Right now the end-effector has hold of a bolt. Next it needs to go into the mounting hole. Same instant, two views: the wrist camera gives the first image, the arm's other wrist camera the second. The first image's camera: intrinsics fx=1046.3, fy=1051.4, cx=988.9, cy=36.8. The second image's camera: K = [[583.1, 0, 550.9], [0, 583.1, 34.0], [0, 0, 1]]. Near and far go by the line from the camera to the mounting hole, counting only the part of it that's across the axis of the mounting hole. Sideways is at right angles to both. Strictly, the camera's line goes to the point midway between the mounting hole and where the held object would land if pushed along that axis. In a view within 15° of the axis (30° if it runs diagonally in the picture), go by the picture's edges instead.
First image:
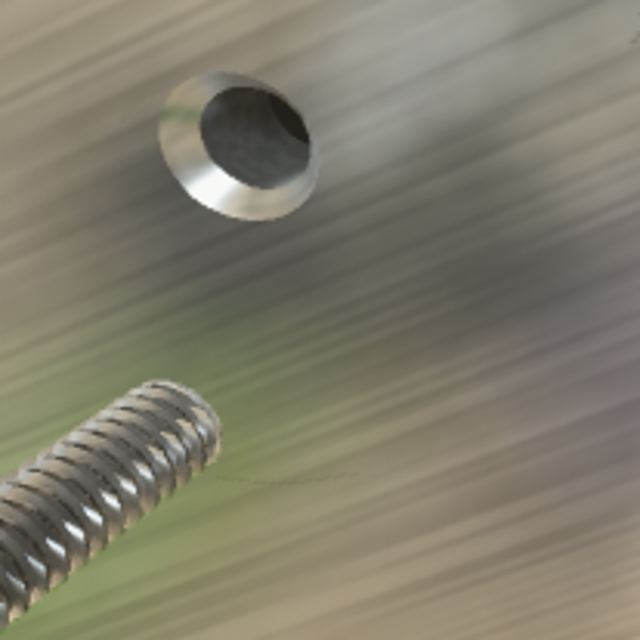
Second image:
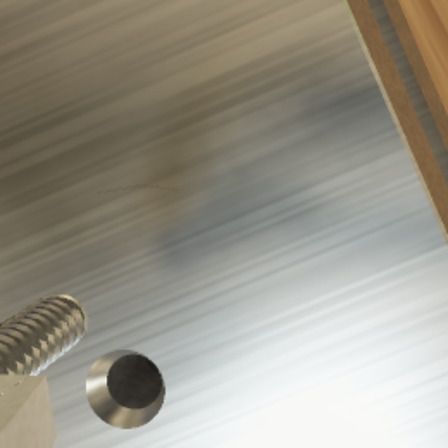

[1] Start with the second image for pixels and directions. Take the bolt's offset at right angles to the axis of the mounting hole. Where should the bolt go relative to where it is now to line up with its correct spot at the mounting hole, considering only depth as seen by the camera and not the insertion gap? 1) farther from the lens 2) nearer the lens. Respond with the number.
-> 1

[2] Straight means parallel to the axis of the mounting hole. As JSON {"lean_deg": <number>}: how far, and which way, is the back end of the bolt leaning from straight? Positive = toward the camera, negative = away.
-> {"lean_deg": 6}

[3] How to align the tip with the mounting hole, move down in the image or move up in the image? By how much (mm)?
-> 10.4 mm down

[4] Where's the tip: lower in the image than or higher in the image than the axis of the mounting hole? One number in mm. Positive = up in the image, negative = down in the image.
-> 10.4

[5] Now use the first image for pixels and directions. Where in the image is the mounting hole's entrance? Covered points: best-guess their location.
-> (239, 147)

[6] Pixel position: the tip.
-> (178, 422)

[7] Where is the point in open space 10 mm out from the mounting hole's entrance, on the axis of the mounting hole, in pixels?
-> (101, 225)

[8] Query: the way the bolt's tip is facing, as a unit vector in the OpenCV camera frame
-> [0.15, -0.30, 0.94]

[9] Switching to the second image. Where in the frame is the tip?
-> (59, 320)

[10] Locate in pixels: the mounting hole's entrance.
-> (125, 389)

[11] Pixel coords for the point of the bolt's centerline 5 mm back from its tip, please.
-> (20, 347)

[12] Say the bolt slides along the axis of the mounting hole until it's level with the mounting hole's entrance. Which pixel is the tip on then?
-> (123, 282)

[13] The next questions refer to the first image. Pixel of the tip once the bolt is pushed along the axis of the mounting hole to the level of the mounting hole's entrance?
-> (282, 334)
